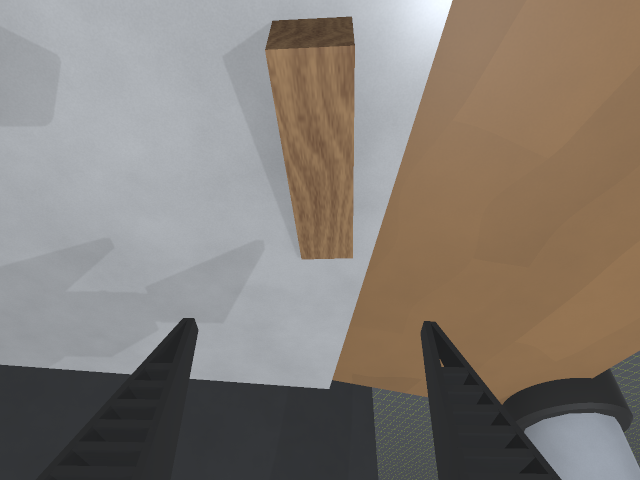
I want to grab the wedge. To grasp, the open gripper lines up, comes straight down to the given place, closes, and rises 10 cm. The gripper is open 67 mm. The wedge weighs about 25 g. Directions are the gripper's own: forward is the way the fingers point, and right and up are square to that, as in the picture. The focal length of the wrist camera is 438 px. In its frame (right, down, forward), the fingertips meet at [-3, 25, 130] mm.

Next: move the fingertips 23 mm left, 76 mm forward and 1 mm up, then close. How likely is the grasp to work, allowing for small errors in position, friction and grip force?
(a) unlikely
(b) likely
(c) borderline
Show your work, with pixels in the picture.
Open fingertips: [180, 167] and [340, 169]
Their height above the table: 6 mm
Way in: a finger hits the wedge at [341, 174].
Answer: a

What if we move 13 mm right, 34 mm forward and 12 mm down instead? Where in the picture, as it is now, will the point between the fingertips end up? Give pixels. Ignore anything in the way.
[348, 267]

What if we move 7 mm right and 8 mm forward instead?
[333, 303]

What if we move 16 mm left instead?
[253, 324]

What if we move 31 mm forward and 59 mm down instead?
[313, 340]

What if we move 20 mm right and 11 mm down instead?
[374, 345]

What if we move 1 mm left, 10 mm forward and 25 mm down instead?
[308, 342]

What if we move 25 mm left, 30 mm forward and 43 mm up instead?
[220, 144]
